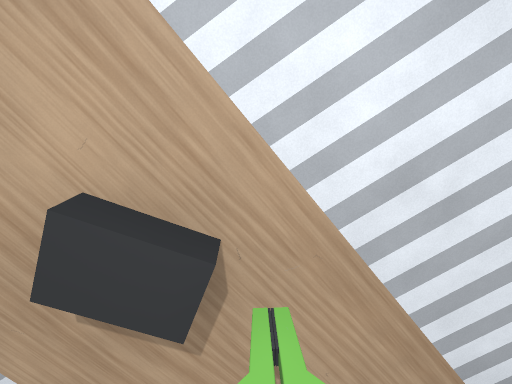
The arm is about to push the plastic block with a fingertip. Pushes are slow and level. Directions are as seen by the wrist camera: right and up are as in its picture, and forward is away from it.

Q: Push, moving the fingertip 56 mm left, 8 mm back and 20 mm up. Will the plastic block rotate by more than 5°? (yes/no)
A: no

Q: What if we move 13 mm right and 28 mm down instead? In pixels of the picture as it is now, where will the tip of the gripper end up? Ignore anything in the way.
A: [298, 372]

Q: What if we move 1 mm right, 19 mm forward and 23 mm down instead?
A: [269, 341]
